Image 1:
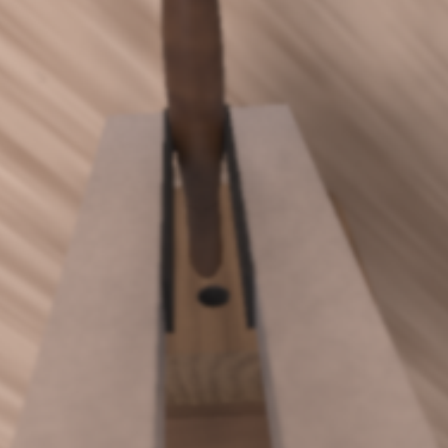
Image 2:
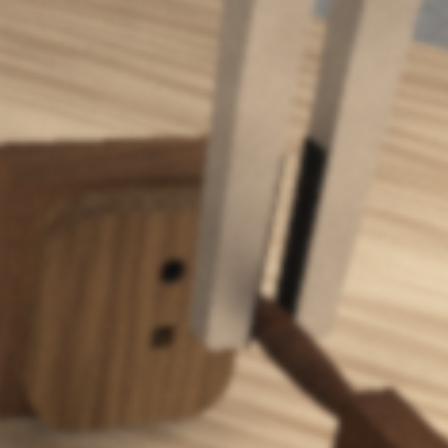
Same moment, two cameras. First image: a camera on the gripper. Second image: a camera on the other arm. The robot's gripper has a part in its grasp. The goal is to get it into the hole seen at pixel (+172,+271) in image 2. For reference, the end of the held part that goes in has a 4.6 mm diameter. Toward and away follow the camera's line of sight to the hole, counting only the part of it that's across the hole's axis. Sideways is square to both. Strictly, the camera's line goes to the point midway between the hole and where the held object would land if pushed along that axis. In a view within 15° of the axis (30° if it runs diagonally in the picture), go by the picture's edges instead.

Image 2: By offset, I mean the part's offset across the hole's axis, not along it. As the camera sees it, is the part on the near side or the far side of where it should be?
the near side

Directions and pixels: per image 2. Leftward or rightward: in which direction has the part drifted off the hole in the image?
Rightward
